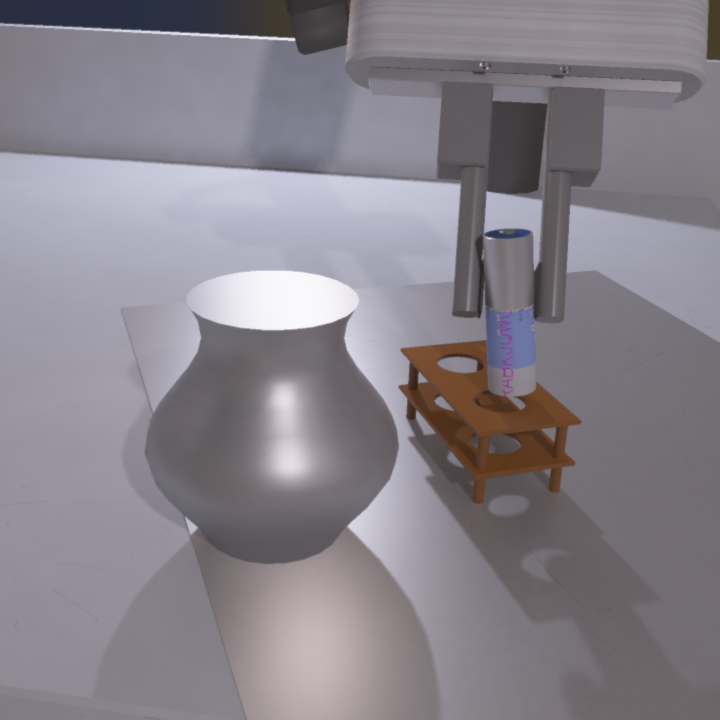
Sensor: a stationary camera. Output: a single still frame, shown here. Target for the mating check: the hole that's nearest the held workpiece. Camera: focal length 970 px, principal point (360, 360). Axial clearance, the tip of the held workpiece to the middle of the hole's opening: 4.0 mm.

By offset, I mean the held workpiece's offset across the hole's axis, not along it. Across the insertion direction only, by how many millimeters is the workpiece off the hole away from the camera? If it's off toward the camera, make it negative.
+6 mm

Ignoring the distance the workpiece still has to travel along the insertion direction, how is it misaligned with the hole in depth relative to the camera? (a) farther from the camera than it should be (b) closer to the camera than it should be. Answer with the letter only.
a

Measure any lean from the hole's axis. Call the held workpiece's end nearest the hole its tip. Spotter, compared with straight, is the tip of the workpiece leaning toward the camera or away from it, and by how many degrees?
Toward the camera, 3°

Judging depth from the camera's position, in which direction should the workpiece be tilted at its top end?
Toward the camera's position

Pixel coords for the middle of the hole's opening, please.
(499, 400)

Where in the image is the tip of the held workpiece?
(512, 388)

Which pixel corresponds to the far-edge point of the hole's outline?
(501, 390)

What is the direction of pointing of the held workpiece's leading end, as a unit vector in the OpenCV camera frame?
[0.08, 0.94, 0.33]

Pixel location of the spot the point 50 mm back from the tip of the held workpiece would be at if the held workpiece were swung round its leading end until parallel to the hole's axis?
(523, 281)

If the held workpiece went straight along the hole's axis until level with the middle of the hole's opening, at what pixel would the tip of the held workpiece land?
(511, 396)
